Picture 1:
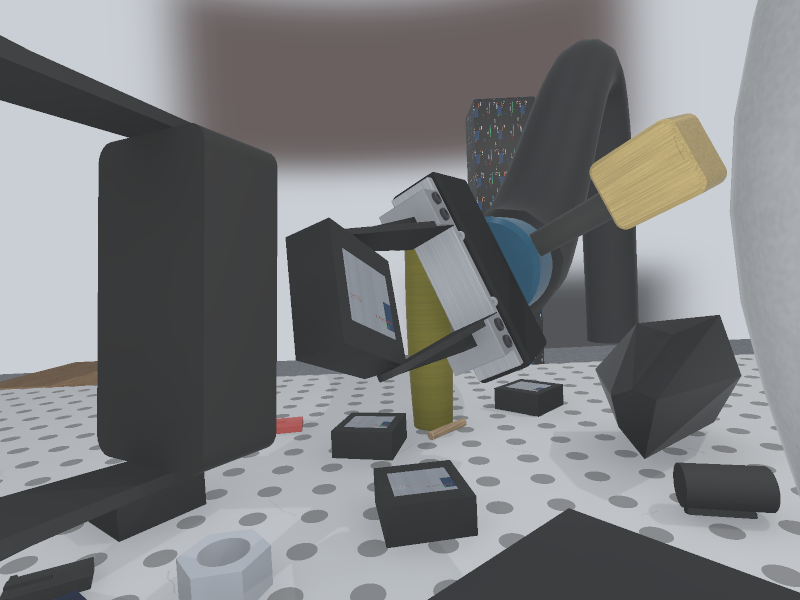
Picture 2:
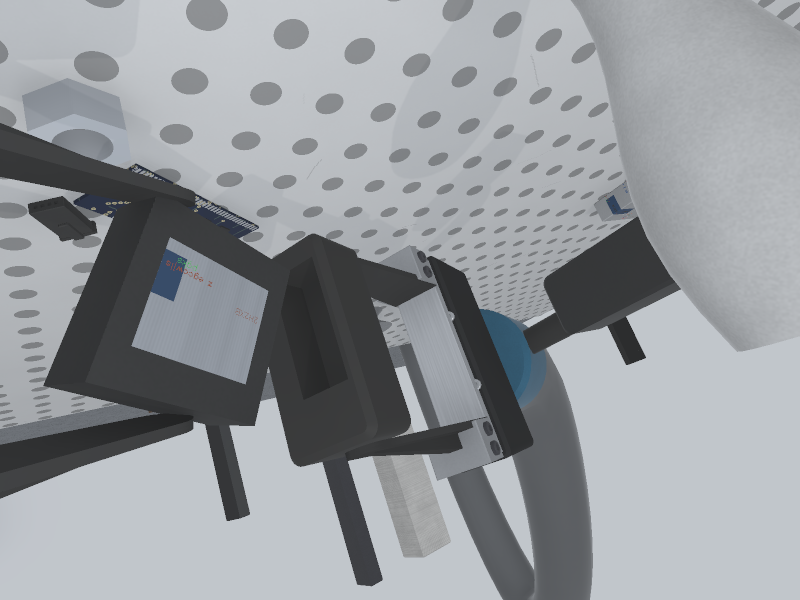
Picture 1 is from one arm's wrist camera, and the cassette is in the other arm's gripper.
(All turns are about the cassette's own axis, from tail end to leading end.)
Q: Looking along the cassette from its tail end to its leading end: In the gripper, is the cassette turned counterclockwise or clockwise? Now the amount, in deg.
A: counterclockwise, 8°
